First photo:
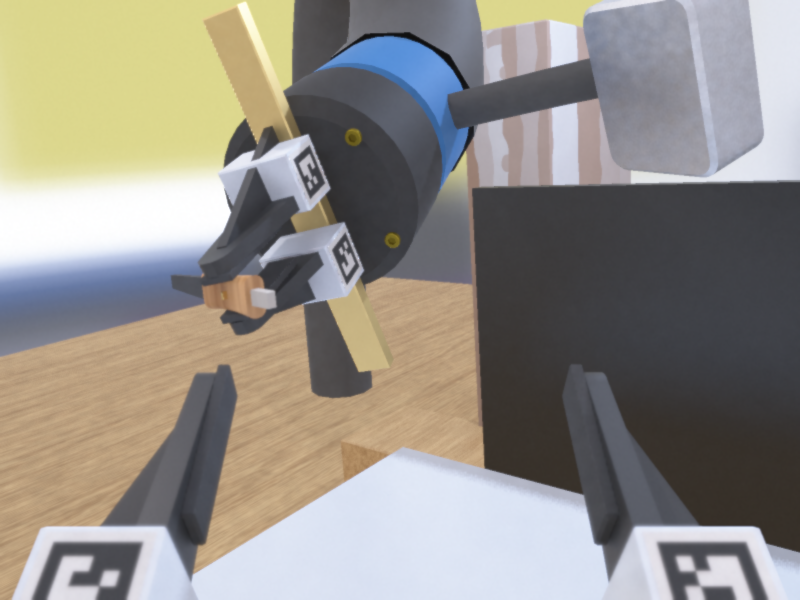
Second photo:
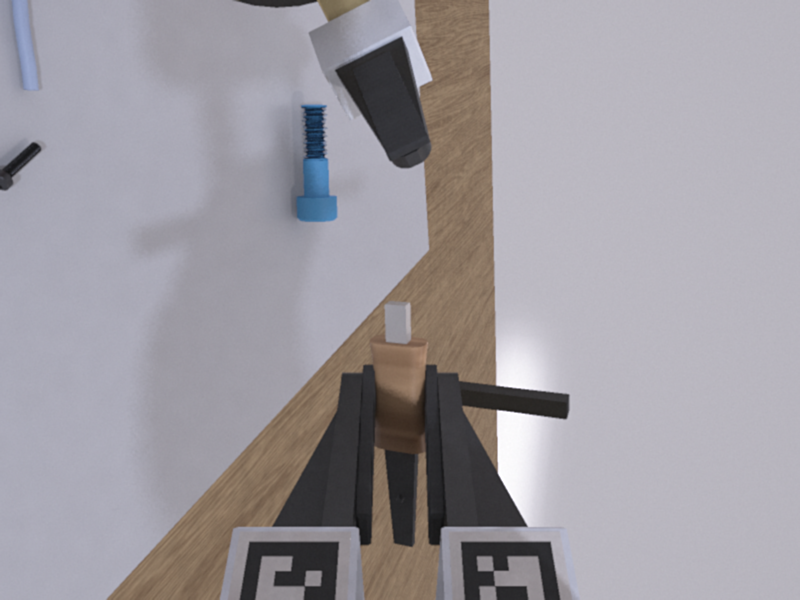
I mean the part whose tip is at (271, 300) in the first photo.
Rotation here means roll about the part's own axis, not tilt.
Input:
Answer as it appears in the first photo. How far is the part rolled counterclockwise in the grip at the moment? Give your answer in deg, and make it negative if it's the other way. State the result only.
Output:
-20.6
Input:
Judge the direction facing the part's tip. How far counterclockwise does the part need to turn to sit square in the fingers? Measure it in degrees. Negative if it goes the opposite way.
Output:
20.6
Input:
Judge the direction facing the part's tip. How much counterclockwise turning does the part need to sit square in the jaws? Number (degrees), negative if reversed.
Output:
20.6
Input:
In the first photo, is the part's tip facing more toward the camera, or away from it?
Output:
toward
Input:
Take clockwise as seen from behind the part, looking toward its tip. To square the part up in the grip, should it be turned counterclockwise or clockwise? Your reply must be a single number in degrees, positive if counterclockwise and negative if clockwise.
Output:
-20.6
